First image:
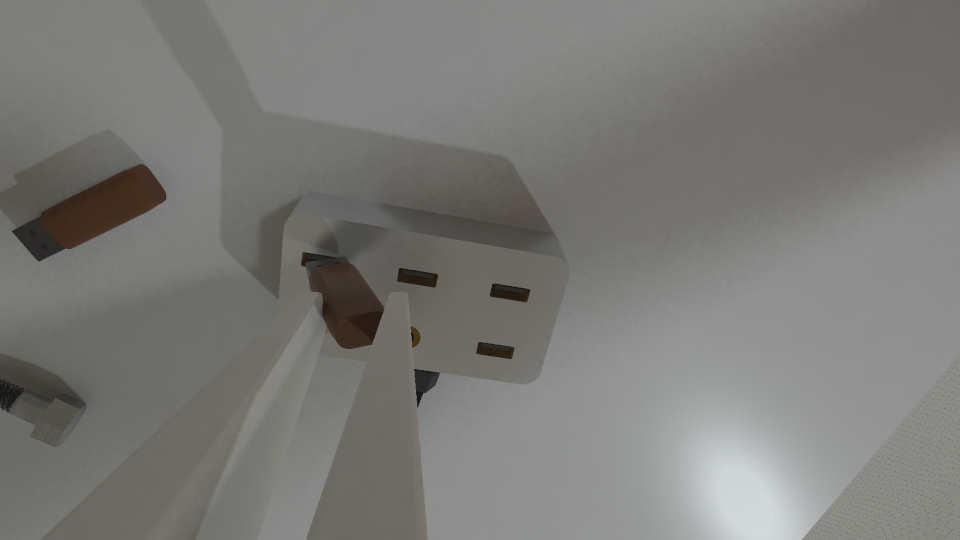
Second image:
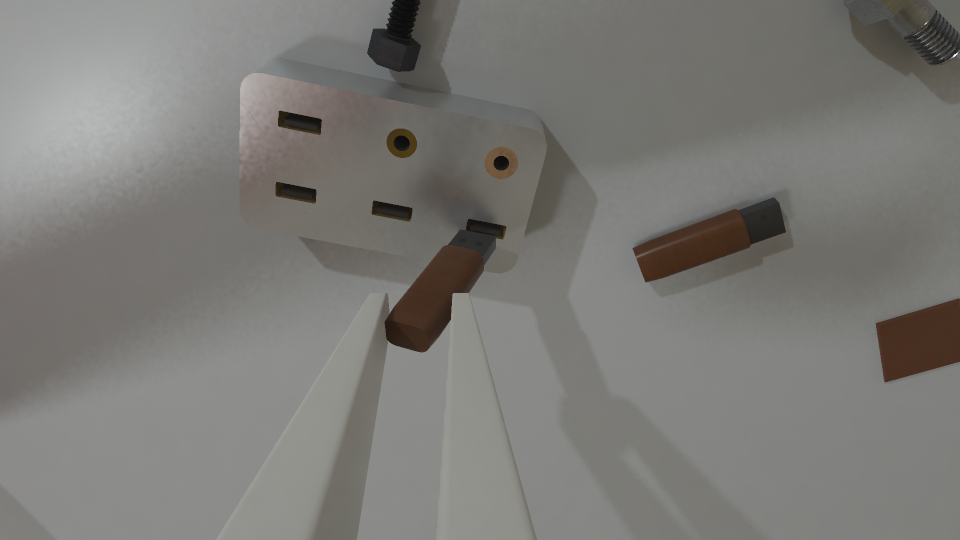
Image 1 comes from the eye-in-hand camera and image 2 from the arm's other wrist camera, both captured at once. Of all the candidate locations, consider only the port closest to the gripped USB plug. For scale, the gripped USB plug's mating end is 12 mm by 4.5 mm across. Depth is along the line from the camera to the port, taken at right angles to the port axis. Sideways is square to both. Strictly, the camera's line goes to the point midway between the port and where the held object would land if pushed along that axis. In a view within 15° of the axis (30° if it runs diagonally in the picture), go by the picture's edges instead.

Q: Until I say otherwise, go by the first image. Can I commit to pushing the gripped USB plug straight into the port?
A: Not yet. Swing the gripped USB plug's back end 16° left and 15° away from the camera, pivoting on its tip. Roll it 11° clockwise, as seen from its back end. Shift the gripped USB plug 1.7 mm left and 1.9 mm away from the camera. Then slide it straight in.
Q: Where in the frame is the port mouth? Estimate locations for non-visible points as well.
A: (321, 262)
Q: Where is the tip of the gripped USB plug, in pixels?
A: (326, 266)
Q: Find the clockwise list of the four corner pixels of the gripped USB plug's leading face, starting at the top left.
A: (305, 261), (345, 256), (346, 270), (306, 276)
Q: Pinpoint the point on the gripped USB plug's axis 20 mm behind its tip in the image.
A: (339, 288)
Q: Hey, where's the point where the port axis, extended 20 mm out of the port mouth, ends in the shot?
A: (308, 292)
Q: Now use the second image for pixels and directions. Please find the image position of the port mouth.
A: (485, 229)
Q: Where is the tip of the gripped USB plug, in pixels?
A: (478, 238)
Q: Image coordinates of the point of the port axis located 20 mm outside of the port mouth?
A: (485, 260)
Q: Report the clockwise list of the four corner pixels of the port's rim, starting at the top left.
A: (467, 218), (506, 226), (503, 239), (464, 232)
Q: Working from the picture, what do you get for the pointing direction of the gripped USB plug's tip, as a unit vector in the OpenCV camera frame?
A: [0.38, -0.56, 0.74]
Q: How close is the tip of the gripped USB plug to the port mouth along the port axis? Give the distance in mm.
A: 4.7 mm
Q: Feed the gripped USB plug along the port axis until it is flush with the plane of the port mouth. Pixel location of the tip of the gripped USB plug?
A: (478, 231)
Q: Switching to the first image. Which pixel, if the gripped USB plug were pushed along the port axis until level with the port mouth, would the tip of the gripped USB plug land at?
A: (329, 259)
